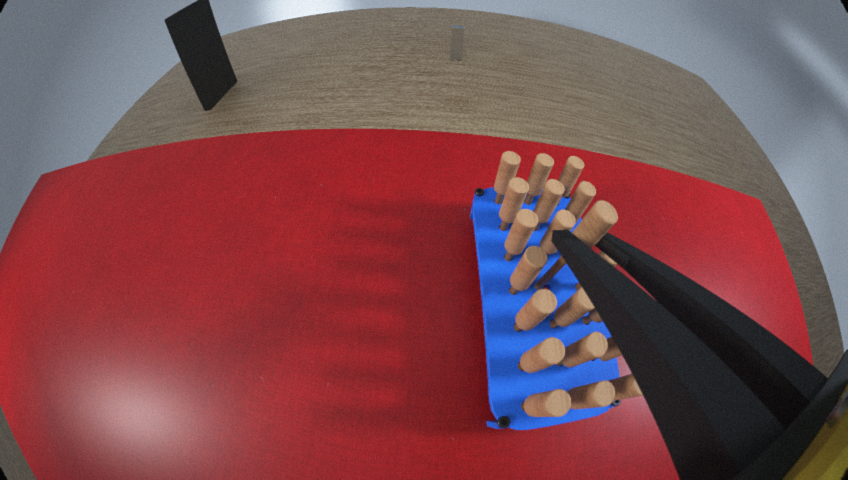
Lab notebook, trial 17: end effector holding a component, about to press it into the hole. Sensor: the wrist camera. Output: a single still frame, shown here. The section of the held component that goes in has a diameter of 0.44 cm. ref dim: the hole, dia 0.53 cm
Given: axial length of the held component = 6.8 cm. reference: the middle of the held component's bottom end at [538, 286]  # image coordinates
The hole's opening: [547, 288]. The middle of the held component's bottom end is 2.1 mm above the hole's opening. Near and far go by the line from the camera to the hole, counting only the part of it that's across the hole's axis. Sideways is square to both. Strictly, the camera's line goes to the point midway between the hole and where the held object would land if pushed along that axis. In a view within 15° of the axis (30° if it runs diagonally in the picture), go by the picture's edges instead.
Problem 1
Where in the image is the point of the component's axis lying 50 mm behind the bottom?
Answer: [584, 237]

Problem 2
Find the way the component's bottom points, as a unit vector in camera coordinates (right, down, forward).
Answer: [-0.07, 0.52, 0.85]

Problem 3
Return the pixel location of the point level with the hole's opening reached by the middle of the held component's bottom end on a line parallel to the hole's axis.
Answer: [536, 288]

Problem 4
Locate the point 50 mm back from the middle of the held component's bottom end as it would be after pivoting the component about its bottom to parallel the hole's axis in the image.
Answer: [576, 236]

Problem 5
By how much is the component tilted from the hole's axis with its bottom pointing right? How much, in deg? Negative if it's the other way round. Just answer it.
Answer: -3

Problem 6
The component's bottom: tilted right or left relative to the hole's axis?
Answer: left

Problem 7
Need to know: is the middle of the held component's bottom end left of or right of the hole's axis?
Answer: left

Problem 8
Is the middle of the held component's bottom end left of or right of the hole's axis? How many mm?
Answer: left, 5.1 mm
